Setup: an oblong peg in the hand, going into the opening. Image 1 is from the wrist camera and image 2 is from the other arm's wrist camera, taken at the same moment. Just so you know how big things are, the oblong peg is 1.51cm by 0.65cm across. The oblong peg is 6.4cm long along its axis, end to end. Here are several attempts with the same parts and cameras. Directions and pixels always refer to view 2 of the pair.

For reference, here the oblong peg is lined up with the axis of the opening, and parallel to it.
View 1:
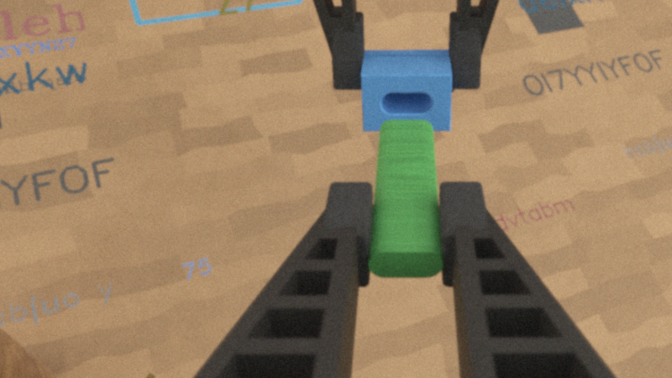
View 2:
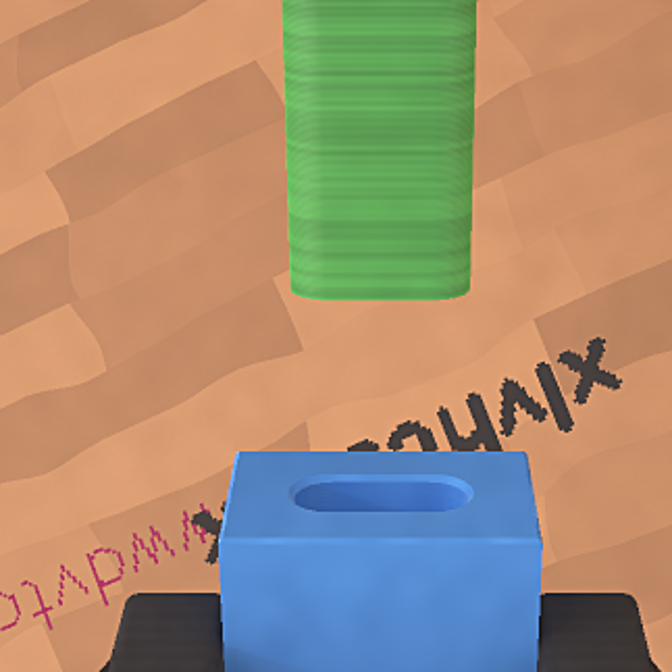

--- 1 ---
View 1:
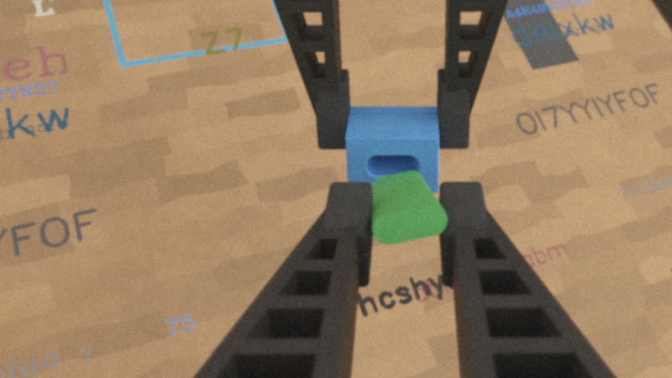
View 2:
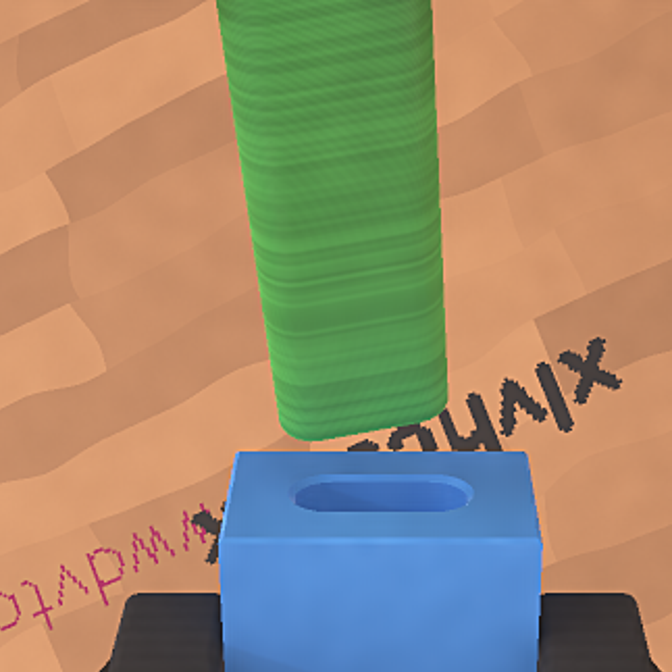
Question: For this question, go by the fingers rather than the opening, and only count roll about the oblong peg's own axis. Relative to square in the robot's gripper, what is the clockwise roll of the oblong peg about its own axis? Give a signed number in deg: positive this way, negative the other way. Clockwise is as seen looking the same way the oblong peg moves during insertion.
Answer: -11
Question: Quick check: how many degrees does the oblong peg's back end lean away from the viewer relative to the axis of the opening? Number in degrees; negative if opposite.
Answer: -23
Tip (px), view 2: (363, 406)
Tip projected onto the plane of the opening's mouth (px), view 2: (364, 483)

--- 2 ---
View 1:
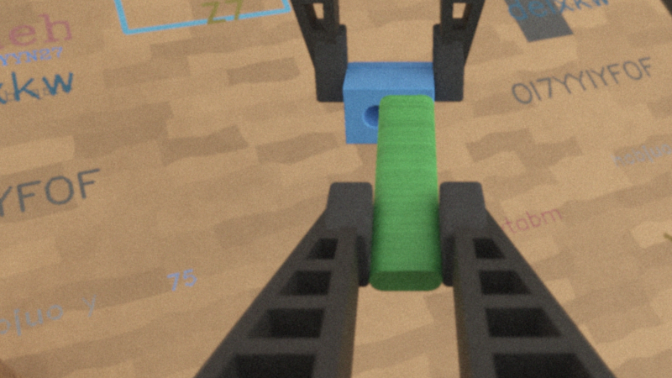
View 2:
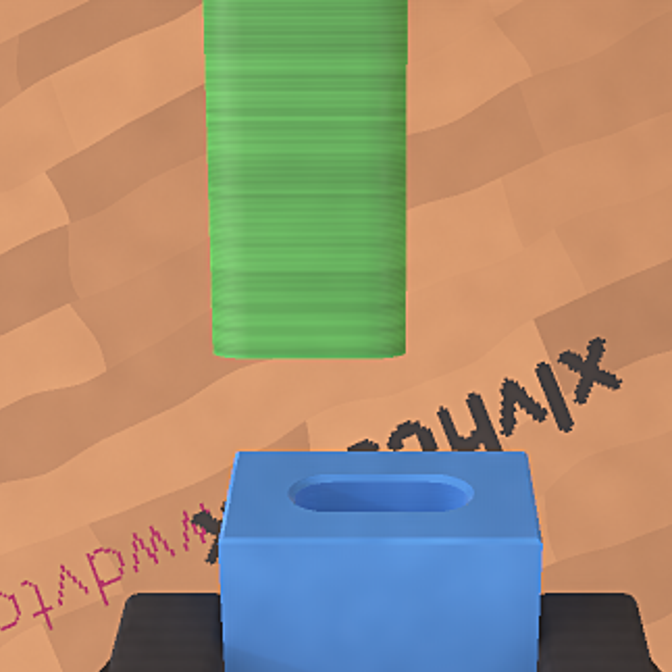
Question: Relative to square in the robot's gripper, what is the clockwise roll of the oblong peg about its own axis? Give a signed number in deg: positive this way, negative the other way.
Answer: 0
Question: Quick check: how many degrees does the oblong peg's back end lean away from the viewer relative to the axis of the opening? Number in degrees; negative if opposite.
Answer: 11
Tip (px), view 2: (309, 352)
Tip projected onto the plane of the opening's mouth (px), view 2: (314, 552)

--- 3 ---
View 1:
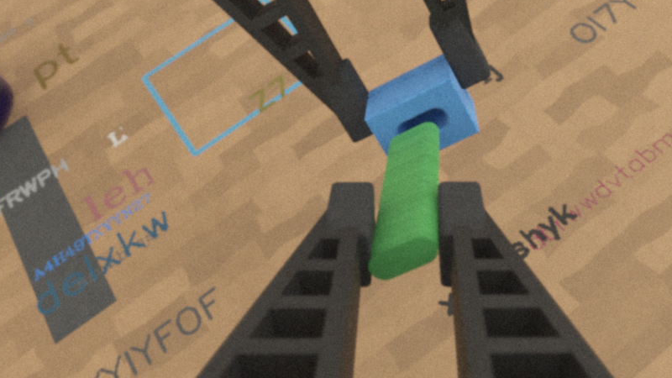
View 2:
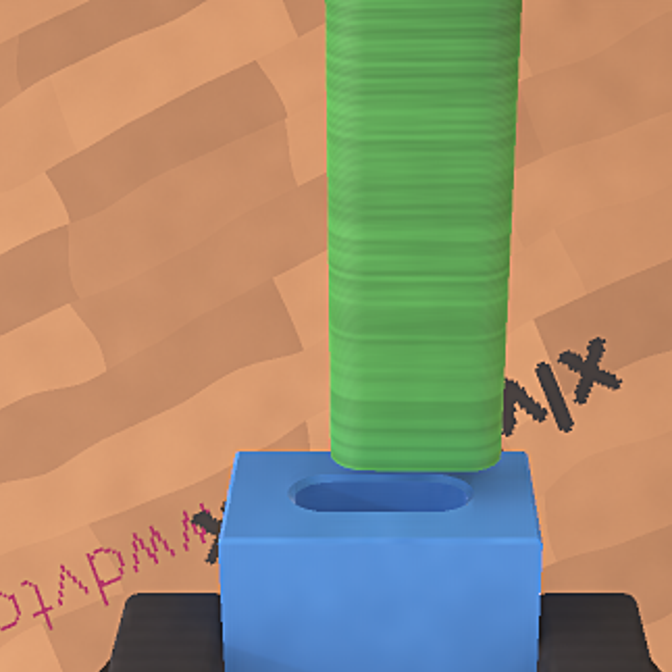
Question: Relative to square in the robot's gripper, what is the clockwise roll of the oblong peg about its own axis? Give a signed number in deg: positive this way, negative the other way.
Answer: -27
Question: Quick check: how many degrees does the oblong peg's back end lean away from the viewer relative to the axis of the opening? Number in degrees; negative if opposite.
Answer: -4
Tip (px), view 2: (415, 453)
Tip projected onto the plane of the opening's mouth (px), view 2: (415, 487)

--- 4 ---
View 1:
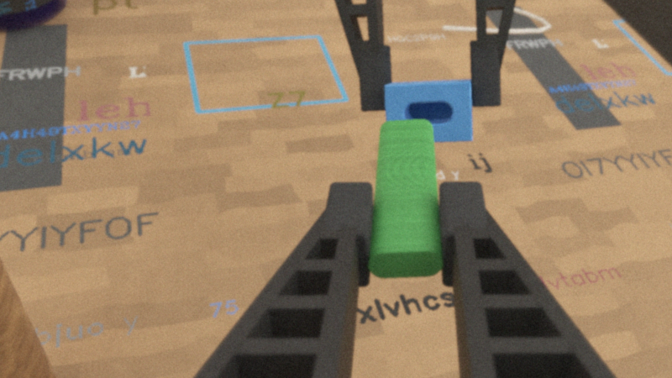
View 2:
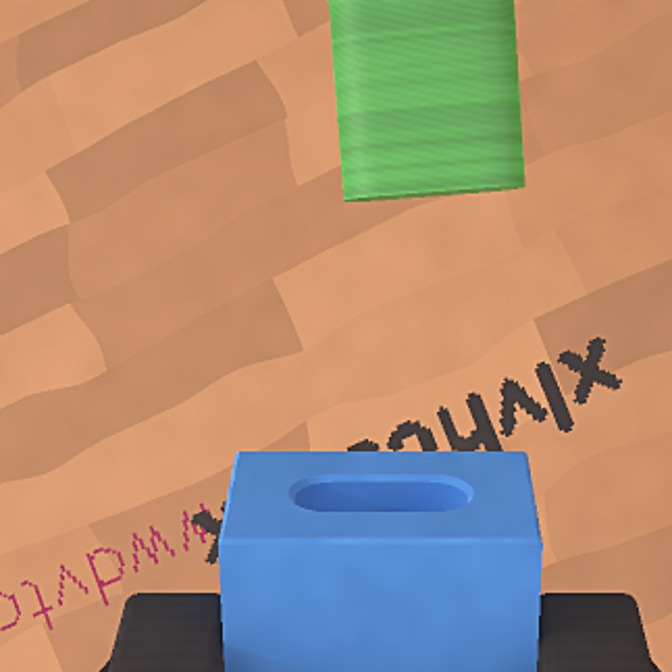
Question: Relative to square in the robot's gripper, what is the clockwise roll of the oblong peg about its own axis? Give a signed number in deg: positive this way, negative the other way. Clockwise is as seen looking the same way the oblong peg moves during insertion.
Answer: -3
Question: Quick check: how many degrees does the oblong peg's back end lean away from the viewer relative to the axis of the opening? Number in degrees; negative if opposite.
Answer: 19
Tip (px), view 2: (434, 194)
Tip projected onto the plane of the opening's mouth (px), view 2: (430, 481)
